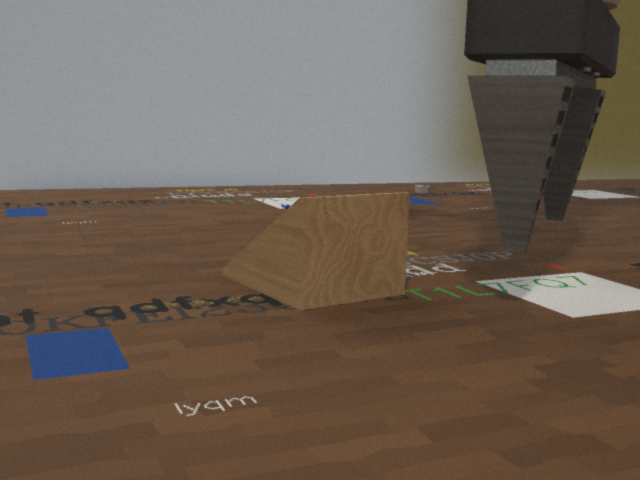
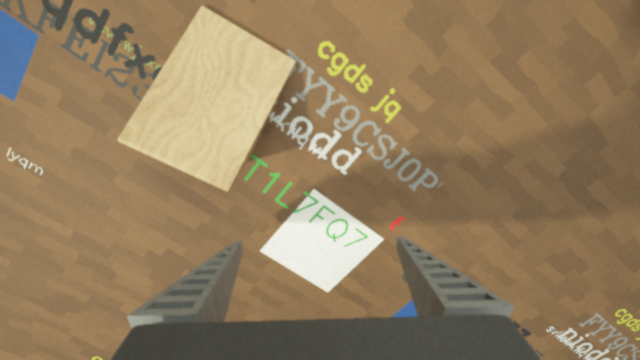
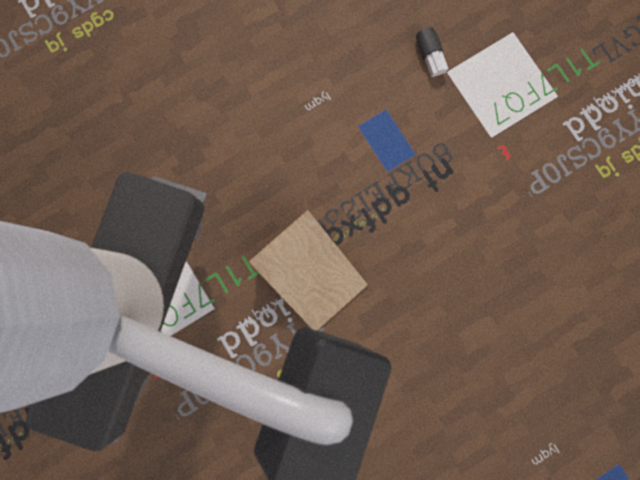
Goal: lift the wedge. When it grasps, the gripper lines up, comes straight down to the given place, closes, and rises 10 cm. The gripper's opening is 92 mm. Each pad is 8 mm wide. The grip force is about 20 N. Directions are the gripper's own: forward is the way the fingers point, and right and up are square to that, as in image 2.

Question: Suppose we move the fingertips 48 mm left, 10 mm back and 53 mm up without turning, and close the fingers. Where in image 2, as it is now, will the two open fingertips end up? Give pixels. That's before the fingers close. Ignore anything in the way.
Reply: (124, 171) and (312, 167)

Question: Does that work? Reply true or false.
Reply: false

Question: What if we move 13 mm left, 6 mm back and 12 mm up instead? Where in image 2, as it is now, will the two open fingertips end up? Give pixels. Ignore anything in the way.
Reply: (213, 235) and (378, 231)

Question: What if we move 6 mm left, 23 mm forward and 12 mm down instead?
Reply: (243, 240) and (377, 237)
